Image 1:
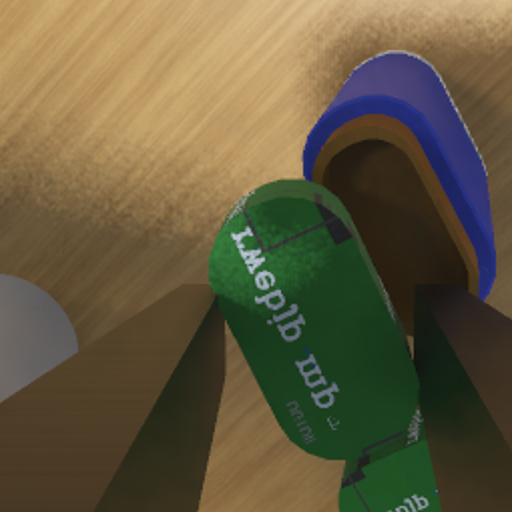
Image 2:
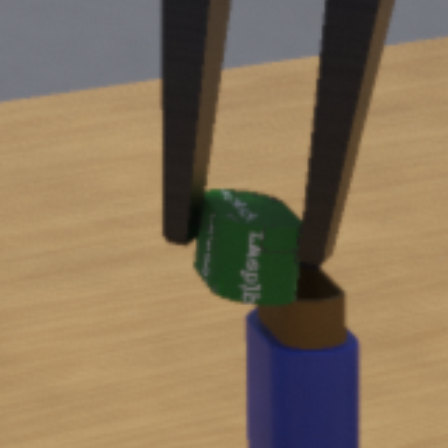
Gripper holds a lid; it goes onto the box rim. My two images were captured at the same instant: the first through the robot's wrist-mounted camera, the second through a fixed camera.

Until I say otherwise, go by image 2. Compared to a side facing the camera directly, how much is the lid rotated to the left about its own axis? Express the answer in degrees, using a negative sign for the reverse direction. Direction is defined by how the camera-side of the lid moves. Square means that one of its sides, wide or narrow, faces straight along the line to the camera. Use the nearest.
-14.0
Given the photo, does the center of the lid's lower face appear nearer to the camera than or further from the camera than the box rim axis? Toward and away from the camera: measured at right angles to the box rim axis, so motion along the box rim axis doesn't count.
nearer
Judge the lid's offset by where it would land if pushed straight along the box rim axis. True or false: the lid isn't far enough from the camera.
True
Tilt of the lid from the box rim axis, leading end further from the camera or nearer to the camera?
nearer
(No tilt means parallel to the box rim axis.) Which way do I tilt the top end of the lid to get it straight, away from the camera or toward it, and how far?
Toward the camera, 2.9 degrees
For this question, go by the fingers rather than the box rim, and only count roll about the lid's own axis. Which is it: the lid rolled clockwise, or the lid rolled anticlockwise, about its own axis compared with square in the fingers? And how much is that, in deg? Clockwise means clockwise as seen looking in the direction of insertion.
anticlockwise, 25.4°
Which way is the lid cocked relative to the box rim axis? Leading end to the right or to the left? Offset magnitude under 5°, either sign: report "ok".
left
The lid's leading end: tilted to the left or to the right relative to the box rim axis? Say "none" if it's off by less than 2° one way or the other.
left
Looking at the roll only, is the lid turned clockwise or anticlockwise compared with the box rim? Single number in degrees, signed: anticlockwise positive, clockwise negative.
-2.7
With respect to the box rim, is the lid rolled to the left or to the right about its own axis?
left
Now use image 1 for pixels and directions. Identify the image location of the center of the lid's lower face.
[315, 299]
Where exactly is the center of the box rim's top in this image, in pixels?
[395, 234]
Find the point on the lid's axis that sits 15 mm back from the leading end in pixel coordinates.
[315, 323]
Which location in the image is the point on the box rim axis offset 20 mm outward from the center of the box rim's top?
[388, 271]
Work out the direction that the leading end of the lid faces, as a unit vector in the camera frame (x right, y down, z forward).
[0.00, -0.19, 0.98]
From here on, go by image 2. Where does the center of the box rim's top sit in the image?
[300, 281]
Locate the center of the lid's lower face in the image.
[243, 283]
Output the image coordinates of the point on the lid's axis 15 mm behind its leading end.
[250, 225]
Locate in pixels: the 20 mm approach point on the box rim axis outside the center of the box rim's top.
[299, 204]
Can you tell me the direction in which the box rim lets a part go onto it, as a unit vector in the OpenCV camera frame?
[0.02, 0.99, 0.11]
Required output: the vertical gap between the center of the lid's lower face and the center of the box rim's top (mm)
2 mm
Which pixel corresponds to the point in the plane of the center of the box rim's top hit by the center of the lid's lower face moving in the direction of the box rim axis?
[243, 290]
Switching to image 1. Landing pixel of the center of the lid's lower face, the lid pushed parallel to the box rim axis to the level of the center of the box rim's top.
[316, 295]
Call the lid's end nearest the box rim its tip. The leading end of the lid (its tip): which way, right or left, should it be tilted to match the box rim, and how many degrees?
Right, 5.3°
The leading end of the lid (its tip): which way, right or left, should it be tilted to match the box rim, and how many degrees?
Right, 5.3°
